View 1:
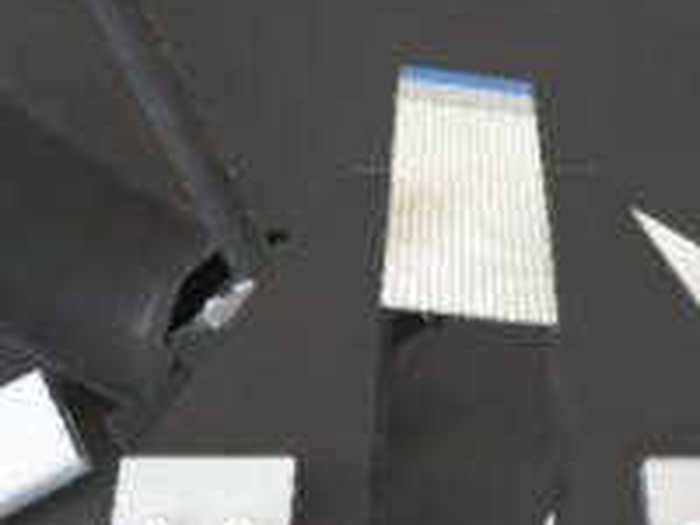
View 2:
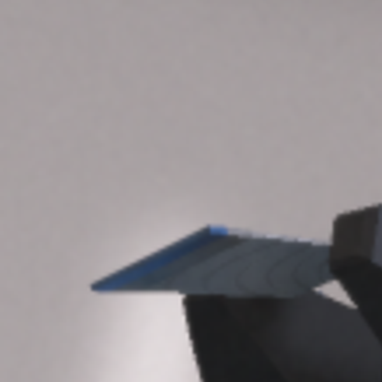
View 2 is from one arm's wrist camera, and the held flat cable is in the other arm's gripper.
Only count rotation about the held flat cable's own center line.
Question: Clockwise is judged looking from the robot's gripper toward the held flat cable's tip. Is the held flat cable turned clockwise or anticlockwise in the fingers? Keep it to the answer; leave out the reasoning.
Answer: clockwise

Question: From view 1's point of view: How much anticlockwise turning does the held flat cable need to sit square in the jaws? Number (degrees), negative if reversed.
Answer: 9

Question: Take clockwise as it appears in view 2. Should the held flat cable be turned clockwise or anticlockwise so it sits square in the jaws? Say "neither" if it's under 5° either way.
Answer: clockwise

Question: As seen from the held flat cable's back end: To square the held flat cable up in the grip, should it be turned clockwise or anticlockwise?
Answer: anticlockwise
